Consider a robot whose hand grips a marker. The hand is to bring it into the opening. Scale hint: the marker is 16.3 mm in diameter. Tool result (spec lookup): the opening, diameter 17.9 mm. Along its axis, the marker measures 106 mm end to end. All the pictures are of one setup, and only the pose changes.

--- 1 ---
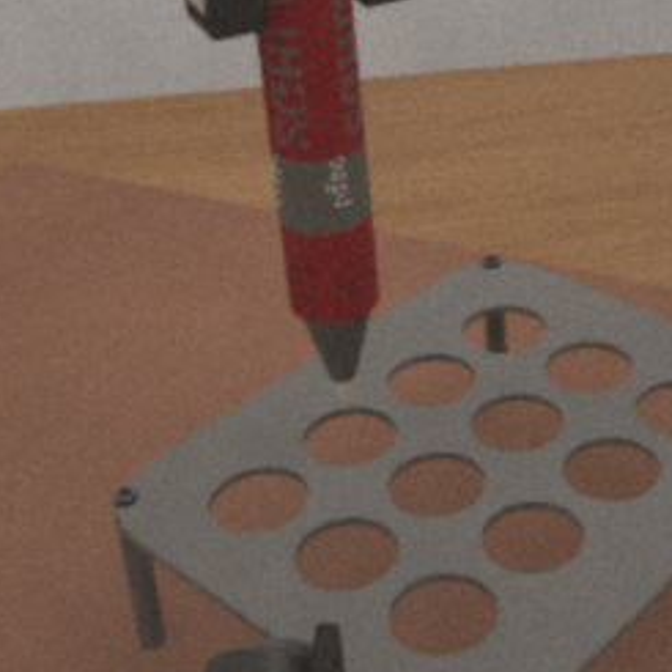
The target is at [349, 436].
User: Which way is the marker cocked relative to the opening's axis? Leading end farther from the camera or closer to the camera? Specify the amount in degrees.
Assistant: 0°

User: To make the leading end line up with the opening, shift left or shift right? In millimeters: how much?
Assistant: 0 mm

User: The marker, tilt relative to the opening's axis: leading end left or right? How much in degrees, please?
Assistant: 0°

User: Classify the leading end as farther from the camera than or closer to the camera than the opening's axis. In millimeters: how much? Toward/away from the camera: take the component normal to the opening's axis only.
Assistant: 0 mm

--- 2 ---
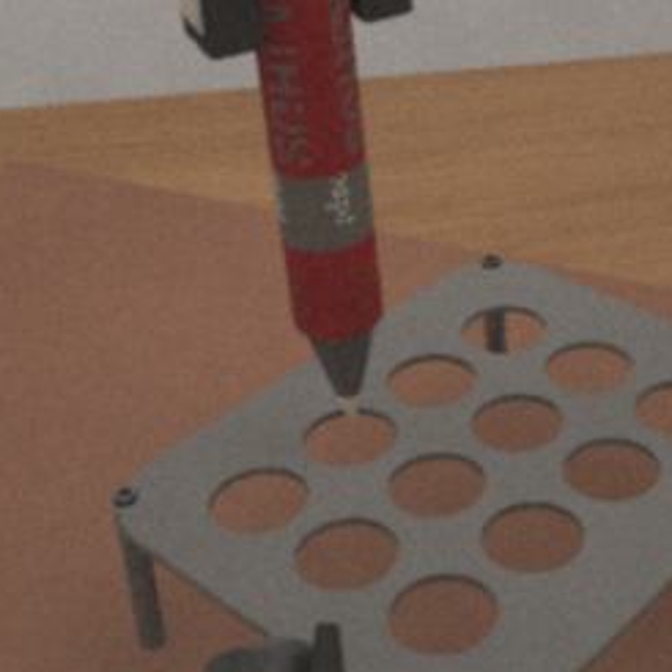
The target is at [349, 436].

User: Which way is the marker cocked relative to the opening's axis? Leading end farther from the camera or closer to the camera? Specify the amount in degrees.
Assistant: 0°

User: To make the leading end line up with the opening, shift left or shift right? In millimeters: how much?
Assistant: 1 mm left

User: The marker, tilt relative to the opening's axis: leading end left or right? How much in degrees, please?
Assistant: 1° right

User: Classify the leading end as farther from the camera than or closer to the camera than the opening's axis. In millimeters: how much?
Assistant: 2 mm closer

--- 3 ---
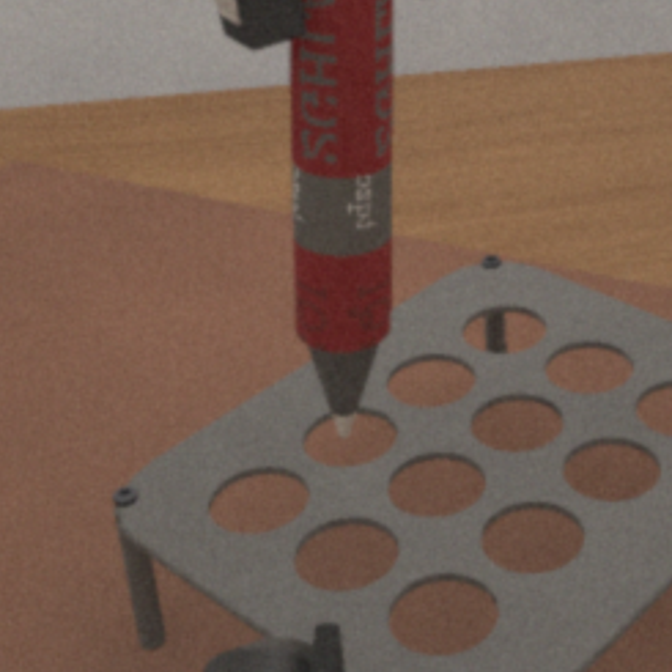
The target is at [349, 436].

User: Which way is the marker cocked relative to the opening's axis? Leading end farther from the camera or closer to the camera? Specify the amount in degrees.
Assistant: 2° closer

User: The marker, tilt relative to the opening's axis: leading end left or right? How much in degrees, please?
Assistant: 5° left

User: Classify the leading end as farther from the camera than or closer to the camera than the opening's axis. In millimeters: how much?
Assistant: 15 mm closer

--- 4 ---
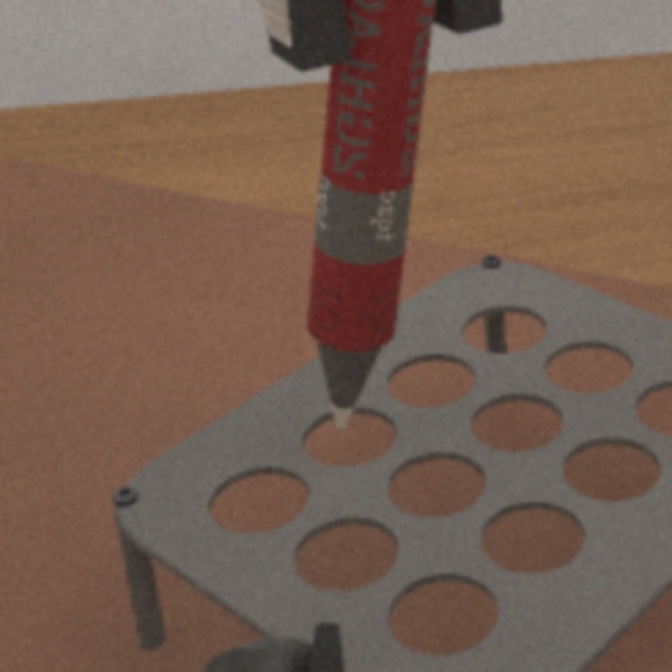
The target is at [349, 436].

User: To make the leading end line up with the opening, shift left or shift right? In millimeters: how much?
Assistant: 1 mm right

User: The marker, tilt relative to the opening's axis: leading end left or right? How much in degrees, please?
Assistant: 10° left

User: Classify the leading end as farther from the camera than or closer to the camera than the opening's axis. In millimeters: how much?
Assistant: 1 mm farther

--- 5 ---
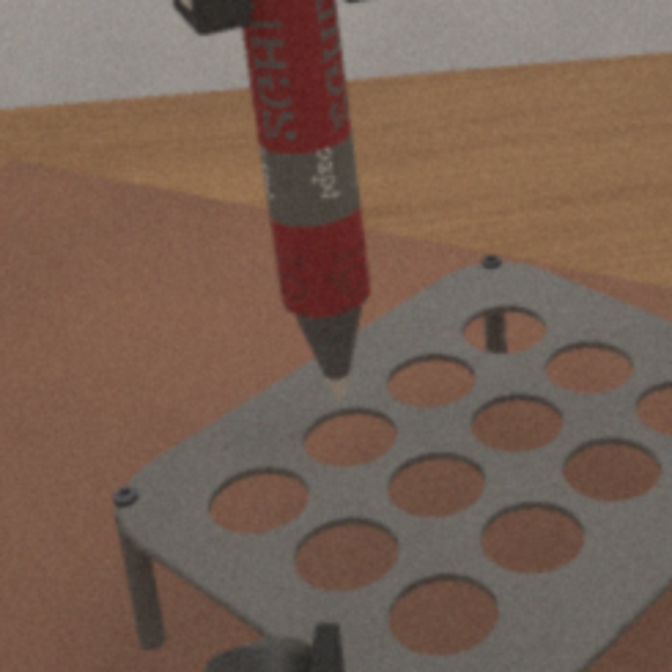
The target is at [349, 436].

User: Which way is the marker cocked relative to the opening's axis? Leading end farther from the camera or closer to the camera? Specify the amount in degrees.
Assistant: 3° closer

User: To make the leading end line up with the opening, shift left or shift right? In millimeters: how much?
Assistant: 1 mm right

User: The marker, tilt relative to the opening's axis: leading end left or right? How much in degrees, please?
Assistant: 1° right

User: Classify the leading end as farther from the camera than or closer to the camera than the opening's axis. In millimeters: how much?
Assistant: 3 mm farther

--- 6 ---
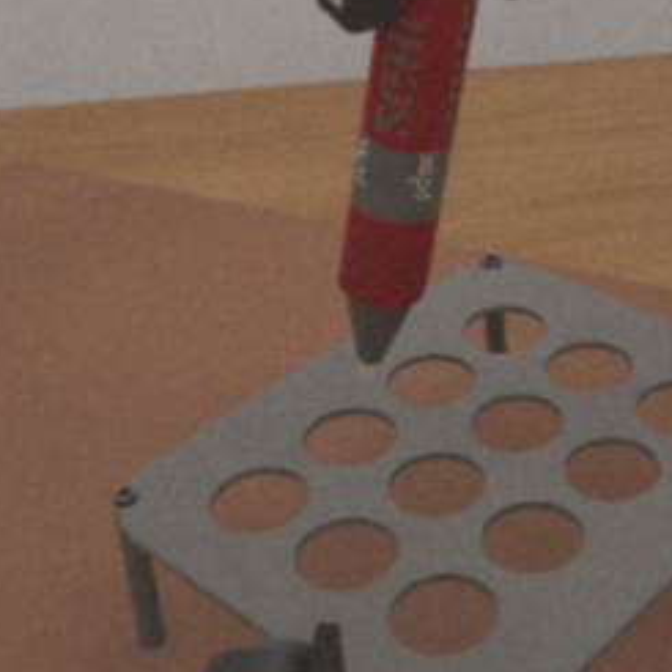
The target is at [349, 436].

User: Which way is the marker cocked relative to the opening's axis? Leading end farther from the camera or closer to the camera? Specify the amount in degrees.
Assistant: 3° farther

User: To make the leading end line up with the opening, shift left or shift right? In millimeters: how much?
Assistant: 4 mm left

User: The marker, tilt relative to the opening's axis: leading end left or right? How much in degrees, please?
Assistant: 12° left

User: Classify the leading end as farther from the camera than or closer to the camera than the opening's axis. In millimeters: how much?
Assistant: 4 mm farther
